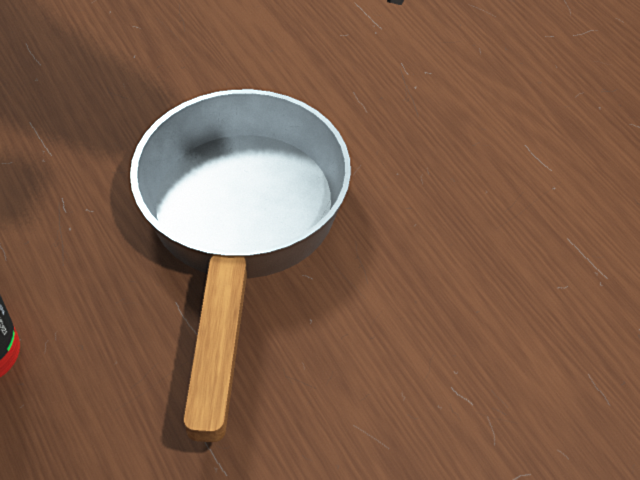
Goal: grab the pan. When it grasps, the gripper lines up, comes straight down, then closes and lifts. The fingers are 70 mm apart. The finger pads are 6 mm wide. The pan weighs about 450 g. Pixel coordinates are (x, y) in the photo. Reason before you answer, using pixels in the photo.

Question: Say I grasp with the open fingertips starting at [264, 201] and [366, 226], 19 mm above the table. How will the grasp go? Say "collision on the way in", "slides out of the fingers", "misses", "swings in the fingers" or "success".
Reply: Way in: clear.
The fingers overlap it by 19 mm from their tips.
Width at the pads: 8 mm
Once gripped, the pads press on it about 10° from head-on.
Weight: about 450 g
Center of mass: [241, 201], 65 mm horizontally from the middle of where it's gripped
That's more twist than the pads can resist.
Answer: swings in the fingers
